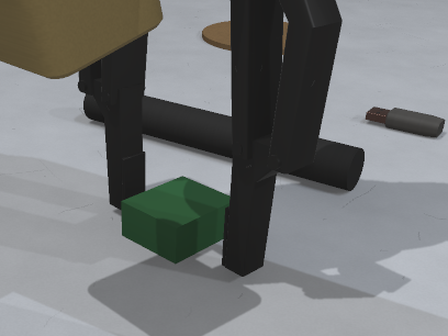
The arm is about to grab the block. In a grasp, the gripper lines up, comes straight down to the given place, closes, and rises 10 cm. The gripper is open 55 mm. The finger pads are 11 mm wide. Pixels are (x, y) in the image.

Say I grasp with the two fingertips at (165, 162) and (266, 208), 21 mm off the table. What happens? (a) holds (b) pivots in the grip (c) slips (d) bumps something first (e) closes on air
e
